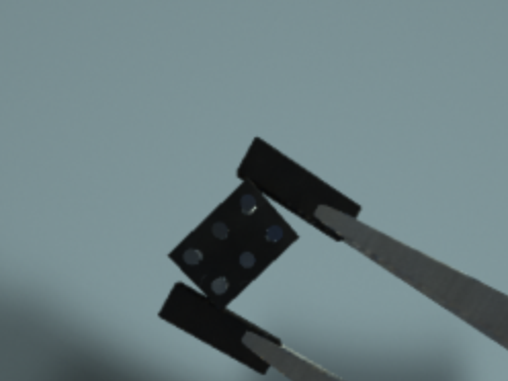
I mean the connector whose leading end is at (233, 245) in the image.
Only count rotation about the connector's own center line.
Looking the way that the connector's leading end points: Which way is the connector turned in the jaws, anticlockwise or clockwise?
Anticlockwise
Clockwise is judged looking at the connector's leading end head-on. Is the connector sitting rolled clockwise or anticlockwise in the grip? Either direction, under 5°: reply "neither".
Clockwise
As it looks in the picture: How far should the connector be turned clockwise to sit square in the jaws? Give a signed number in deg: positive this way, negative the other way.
-17
